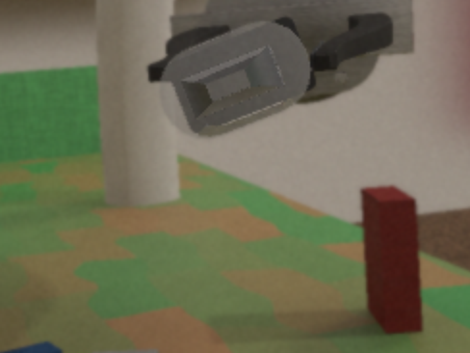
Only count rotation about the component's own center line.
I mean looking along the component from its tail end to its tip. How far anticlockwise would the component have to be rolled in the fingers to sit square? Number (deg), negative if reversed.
+17.6
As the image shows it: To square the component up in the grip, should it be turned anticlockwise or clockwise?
Clockwise
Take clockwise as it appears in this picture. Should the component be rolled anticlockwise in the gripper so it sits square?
No
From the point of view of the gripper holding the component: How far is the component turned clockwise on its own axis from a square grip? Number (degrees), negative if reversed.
+17.6
